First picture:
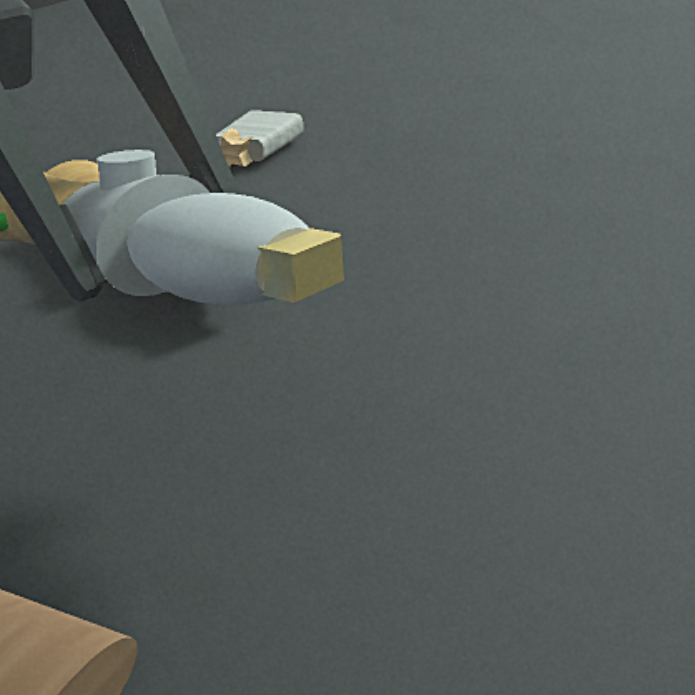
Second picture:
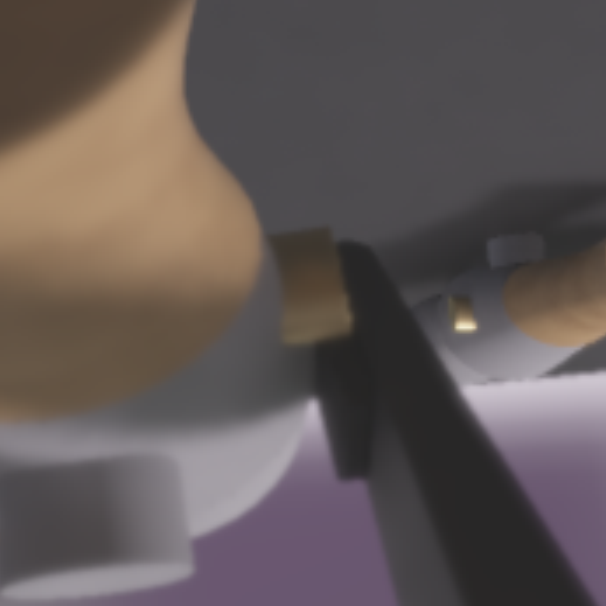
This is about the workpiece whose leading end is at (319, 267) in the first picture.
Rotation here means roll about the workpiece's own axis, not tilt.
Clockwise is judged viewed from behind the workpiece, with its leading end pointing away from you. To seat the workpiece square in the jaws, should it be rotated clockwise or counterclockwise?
Clockwise
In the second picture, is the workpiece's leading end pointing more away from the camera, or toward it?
Away
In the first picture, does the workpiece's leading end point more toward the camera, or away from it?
Toward
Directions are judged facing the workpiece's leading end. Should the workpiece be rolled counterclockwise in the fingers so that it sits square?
Yes
